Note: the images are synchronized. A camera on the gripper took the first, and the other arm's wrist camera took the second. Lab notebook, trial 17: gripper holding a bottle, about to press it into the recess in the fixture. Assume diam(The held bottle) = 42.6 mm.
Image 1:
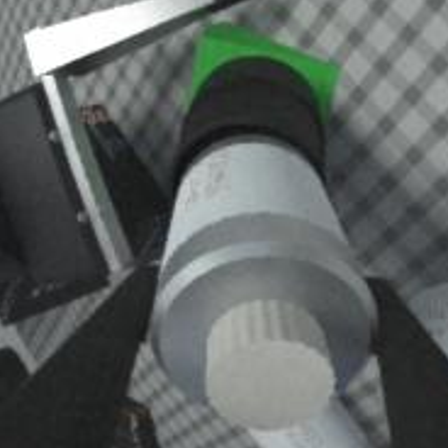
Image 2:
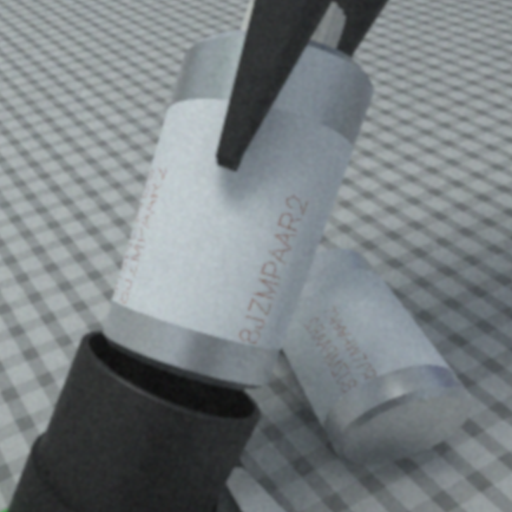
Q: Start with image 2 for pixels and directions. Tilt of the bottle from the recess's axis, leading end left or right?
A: right

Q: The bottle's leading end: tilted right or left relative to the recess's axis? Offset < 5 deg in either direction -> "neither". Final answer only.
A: right

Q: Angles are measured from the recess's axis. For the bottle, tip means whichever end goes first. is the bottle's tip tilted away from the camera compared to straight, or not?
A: no

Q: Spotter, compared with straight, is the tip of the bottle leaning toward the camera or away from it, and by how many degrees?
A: Toward the camera, 6°

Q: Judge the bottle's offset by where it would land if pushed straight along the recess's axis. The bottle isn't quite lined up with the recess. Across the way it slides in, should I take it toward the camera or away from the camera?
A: toward

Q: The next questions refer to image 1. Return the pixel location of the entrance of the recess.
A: (246, 192)

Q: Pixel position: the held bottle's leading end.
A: (250, 201)

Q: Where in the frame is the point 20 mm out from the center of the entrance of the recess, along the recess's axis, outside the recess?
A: (241, 227)

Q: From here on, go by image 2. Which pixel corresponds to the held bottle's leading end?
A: (181, 361)

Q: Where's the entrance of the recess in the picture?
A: (170, 371)

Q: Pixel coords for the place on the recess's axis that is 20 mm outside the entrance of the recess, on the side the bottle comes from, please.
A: (203, 299)

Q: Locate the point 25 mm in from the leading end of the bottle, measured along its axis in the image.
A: (212, 266)

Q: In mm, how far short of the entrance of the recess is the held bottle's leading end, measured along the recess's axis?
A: 3.0 mm

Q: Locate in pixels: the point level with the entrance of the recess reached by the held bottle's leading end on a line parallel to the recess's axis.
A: (176, 372)

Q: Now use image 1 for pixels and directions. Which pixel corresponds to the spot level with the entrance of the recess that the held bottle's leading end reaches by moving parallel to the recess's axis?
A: (251, 196)

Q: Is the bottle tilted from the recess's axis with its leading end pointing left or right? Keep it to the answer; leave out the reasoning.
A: left

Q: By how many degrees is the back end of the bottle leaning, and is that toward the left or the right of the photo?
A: 4°, toward the right.
